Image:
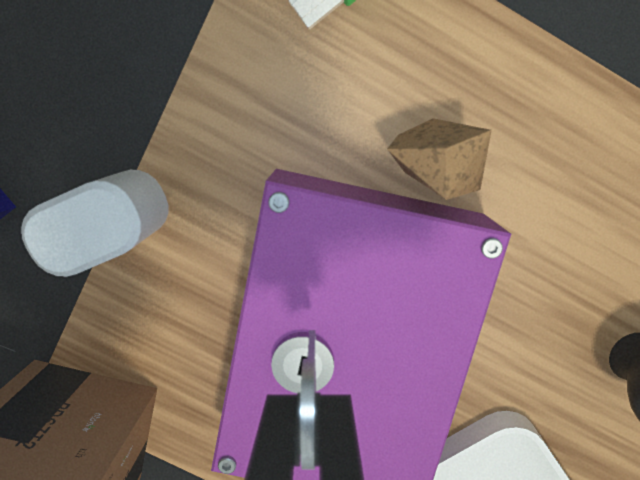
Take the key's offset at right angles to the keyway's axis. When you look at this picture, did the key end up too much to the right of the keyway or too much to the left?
right
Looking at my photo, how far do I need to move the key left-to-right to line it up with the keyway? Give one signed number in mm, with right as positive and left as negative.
-2.2 mm
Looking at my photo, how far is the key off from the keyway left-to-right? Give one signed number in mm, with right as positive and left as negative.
+2.2 mm
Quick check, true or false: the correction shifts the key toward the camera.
False
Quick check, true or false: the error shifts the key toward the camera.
True
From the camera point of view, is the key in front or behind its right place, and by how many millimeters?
In front, 16.3 mm
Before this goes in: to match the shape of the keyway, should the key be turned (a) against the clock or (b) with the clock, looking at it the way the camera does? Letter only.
b
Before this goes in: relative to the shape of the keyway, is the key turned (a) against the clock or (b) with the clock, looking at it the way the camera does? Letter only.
a
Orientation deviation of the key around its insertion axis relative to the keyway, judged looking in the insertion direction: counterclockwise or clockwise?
counterclockwise
